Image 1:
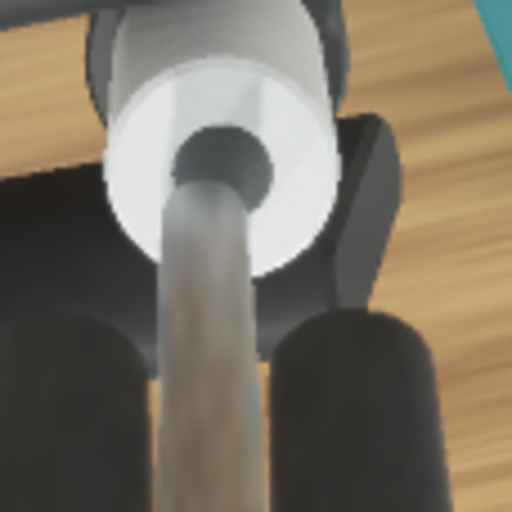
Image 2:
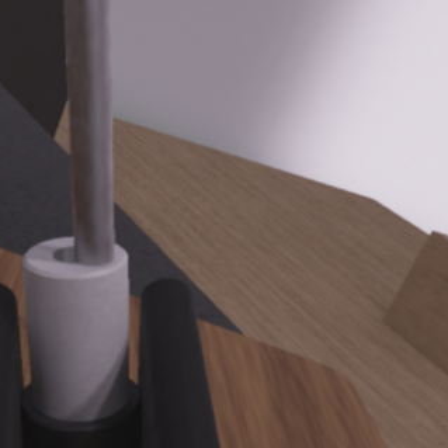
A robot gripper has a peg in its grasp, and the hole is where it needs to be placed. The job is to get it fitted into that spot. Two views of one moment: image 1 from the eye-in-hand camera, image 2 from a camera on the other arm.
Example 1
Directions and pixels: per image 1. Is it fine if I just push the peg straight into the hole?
Not yet. Move the peg 0.0010 m right and 0.0023 m closer to the camera. Then slide it straight in.
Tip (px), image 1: (204,220)
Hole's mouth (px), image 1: (222,173)
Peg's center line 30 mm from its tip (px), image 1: (212,493)
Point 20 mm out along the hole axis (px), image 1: (230,334)
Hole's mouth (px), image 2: (75,254)
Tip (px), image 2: (94,257)
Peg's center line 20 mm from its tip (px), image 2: (88,58)
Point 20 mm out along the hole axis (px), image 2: (66,57)
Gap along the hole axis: 0.0001 m
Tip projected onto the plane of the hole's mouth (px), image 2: (94,259)
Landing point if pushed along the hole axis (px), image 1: (204,219)
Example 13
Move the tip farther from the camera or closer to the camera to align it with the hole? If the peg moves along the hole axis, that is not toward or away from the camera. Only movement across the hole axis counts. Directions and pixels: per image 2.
Farther
